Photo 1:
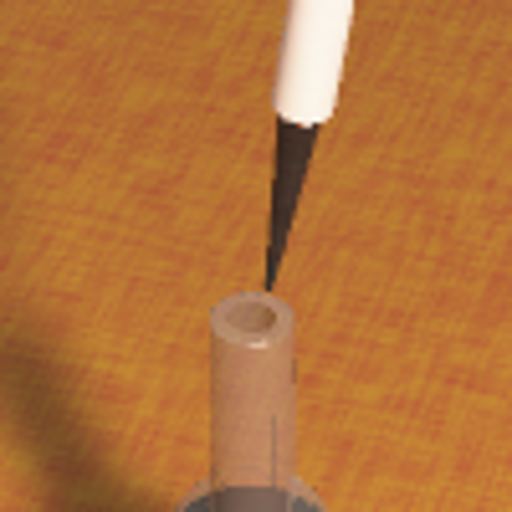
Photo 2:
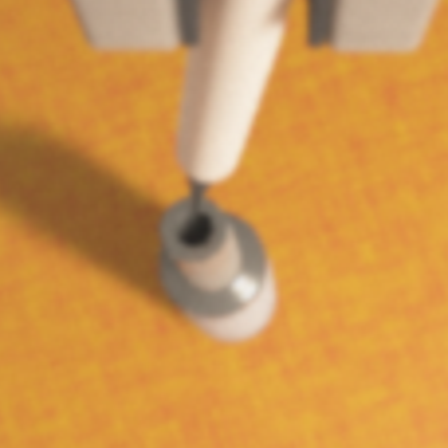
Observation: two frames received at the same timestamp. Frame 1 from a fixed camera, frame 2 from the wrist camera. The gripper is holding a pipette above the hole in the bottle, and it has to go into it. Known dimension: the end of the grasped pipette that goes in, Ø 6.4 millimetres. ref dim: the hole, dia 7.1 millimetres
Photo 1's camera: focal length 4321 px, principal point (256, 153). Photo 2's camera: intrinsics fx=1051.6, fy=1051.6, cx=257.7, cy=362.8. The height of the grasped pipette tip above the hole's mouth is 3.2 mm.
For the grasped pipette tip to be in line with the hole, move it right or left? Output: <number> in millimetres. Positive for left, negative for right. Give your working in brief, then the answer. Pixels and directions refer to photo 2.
Bottom at (193, 205), hole at (193, 228)
Gap along the axis ≈ 3.2 mm
Pushed straight in, it lands at (195, 209)
Its miss has a component of 1.7 px right
Scale that way ≈ 5.61 px/mm
Offset = 1.7 / 5.61 = 0.3 mm
=> 0.3
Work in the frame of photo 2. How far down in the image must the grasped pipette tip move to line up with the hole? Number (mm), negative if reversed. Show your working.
Bottom at (193, 205), hole at (193, 228)
Gap along the axis ≈ 3.2 mm
Pushed straight in, it lands at (195, 209)
Its miss has a component of 19.7 px up in the image
Scale that way ≈ 5.57 px/mm
Offset = 19.7 / 5.57 = 3.5 mm
=> 3.5
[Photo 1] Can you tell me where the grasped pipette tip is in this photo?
(268, 288)
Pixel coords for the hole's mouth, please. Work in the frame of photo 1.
(251, 317)
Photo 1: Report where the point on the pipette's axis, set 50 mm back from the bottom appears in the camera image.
(317, 22)
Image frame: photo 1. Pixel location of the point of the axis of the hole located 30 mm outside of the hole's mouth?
(252, 148)
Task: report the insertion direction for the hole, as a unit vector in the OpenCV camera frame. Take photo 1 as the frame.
[0.00, 0.80, 0.60]
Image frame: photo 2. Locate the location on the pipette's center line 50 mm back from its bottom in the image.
(214, 119)
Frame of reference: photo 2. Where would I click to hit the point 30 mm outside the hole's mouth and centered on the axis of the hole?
(173, 190)
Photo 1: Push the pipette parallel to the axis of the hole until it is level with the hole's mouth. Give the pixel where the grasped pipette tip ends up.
(268, 305)
